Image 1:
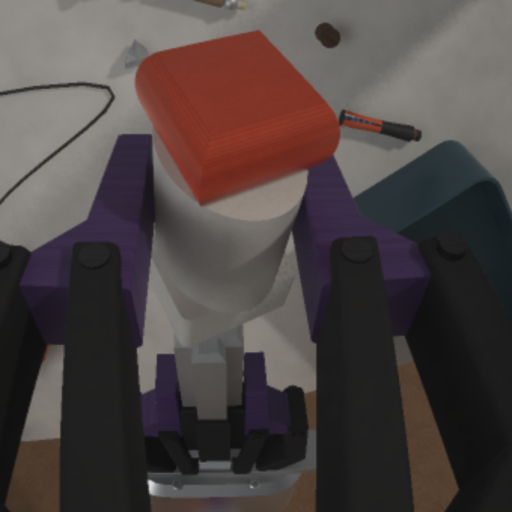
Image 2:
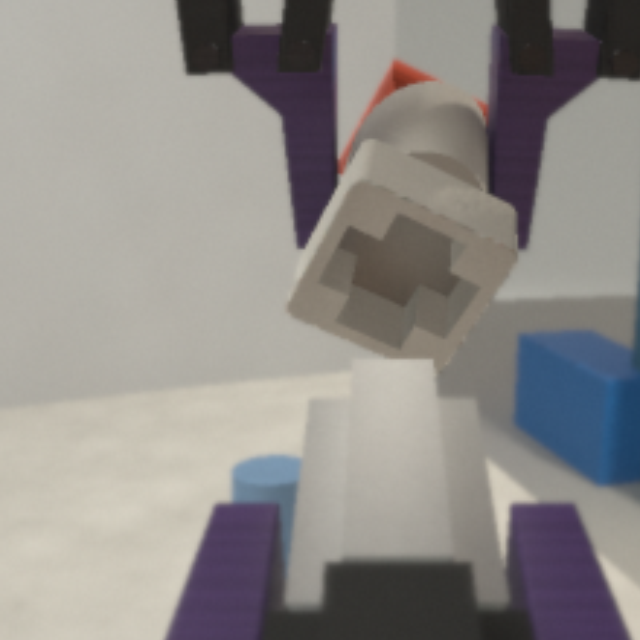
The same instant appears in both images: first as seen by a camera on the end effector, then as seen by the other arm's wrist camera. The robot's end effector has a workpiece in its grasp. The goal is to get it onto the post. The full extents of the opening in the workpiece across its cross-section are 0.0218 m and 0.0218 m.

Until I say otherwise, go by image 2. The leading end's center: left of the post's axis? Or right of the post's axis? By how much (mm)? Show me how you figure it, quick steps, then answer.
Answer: Leading end at (398, 284), post at (392, 424)
Gap along the axis ≈ 30.9 mm
Pushed straight on, it lands at (402, 376)
Its miss has a component of 11.8 px right
Scale that way ≈ 8.09 px/mm
Offset = 11.8 / 8.09 = 1.5 mm
Answer: 1.5 mm right

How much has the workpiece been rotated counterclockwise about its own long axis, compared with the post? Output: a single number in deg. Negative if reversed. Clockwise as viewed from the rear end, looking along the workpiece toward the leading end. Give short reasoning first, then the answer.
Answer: Across its leading end, its midline runs from (316, 247) to (477, 320)
Matched to the post, that would run from (308, 281) to (489, 288)
So it's rolled about 26° counterclockwise
Answer: 26

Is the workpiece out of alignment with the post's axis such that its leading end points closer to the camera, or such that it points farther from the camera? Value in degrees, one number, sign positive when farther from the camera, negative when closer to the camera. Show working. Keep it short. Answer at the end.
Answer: Leading end at (398, 284)
50 mm back along its center line: (417, 148)
If it were straight, that would be at (395, 191)
The difference has a component of 44.1 px closer to the camera
At about 4.91 px/mm, that's 44.1 / 4.91 = 9.0 mm
Its rear end leans asin(9.0 / 50) = 10° that way, so its leading end points farther from the camera
Answer: 10

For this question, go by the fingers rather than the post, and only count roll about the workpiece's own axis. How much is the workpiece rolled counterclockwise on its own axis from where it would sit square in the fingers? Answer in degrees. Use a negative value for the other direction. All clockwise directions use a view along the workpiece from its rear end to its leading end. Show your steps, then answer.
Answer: Across its leading end, its midline runs from (316, 247) to (477, 320)
Square in the fingers, that would run from (308, 280) to (489, 289)
So it's rolled about 26° counterclockwise
Answer: 26

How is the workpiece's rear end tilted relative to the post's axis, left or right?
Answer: Right

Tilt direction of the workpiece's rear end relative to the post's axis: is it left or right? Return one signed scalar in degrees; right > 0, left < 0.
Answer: 5

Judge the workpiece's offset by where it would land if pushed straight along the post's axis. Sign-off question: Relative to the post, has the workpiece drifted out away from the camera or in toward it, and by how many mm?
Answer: In toward the camera, 6.7 mm

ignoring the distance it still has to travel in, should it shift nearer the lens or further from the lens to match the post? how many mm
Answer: further from the lens, 6.7 mm
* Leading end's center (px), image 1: (210, 280)
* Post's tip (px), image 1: (208, 330)
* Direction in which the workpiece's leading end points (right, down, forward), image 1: [-0.11, 0.69, 0.72]
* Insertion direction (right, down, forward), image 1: [-0.01, 0.81, 0.59]
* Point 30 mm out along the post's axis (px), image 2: (390, 327)
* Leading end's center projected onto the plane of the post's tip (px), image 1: (213, 349)

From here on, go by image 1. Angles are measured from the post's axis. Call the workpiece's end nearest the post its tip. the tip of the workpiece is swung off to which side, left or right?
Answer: left

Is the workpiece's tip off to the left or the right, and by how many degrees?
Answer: The left, 5°
